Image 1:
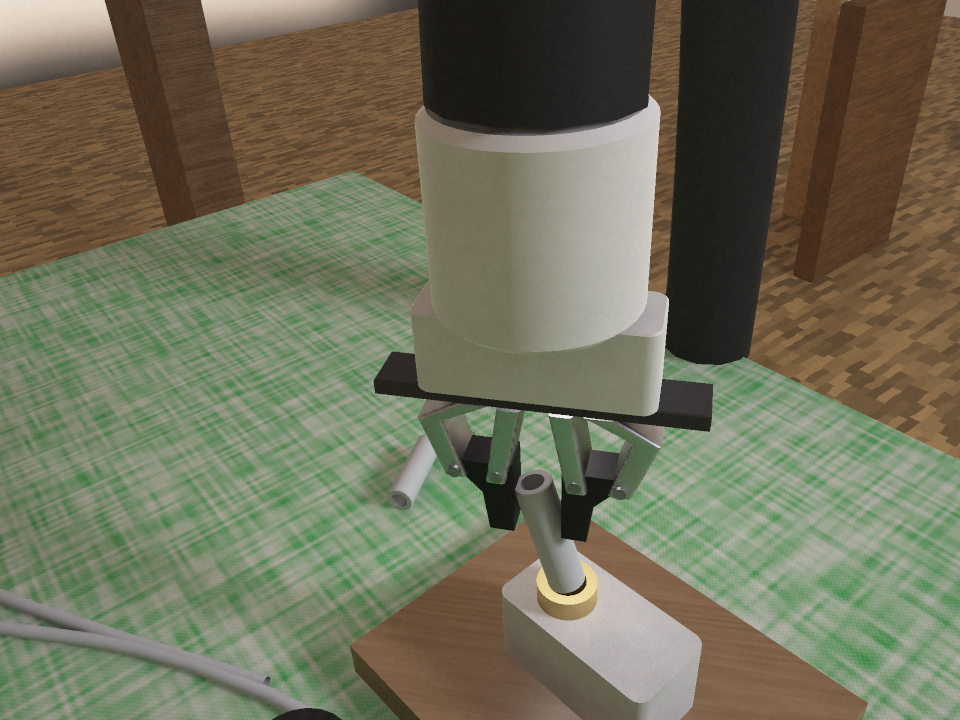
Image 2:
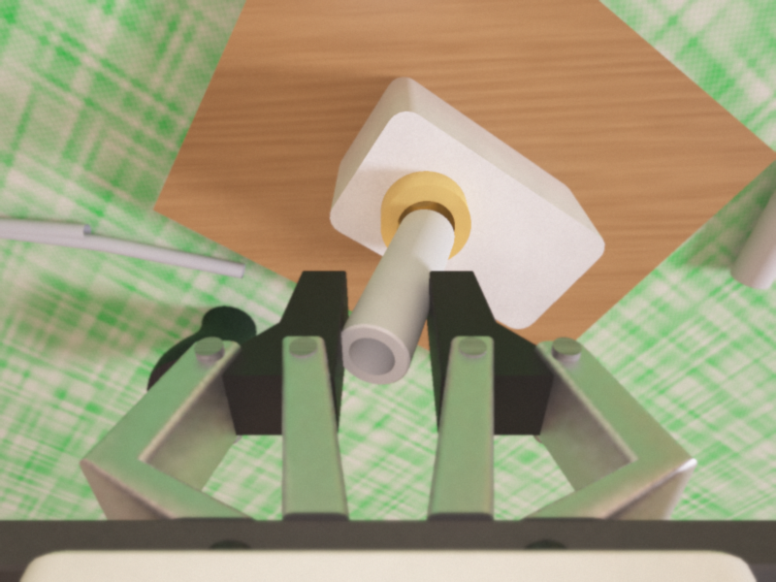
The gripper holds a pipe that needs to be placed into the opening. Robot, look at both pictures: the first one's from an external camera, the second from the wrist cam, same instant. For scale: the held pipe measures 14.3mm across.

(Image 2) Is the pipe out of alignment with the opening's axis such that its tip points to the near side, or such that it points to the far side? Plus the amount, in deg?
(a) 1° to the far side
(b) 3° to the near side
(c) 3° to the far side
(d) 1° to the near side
c
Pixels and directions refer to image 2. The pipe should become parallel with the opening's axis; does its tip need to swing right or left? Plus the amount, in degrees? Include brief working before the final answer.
Tip at [426, 235]
30 mm back along its center line: [396, 300]
If it were straight, that would be at [434, 304]
The difference has a component of 37.2 px left
At about 4.76 px/mm, that's 37.2 / 4.76 = 7.8 mm
Its rear end leans asin(7.8 / 30) = 15° that way, so its tip points right
=> 15° left
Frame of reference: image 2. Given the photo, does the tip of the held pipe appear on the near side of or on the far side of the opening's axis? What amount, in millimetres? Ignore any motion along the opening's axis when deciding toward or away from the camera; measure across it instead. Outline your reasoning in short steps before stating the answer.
Image 2: tip at [426, 235], opening at [425, 227]
Image 1: tip at [566, 579], opening at [567, 580]
Let g be the gap along the axis, d the offset away from image 2's camera, and s the offset to the right in image 2
s ≈ -0.1 mm
In image 2 it looks 2.0 mm out along the axis: 0.47 g + 0.88 d = 2.0
In image 1 it looks 0.5 mm out along the axis: 0.67 g - 0.75 d - 0.01 s = 0.5
Solving: g = 2.1 mm, d = 1.2 mm
=> 1.2 mm to the far side
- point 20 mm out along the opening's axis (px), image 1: [567, 543]
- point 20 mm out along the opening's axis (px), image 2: [431, 269]
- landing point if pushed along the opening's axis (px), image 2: [425, 231]
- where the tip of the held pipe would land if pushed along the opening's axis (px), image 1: [566, 582]
